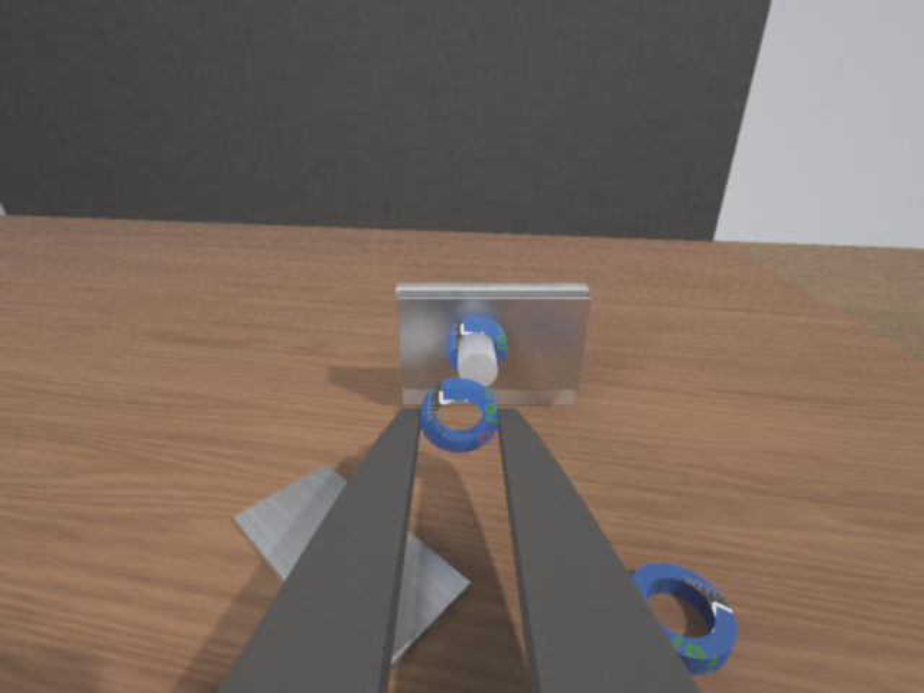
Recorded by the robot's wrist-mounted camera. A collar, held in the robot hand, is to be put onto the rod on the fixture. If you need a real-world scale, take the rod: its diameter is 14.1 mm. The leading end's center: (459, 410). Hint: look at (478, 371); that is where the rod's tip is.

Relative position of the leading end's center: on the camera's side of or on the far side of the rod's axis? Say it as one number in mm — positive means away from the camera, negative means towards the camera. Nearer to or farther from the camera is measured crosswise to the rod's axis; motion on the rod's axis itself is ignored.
3.7

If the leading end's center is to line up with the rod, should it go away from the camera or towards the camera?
towards
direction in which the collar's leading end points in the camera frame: [0.00, -0.42, 0.91]

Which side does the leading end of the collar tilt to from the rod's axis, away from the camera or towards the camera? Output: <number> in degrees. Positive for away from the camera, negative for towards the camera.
0.0
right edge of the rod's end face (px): (497, 370)
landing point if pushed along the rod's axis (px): (459, 381)
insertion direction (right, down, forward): [0.00, -0.42, 0.91]
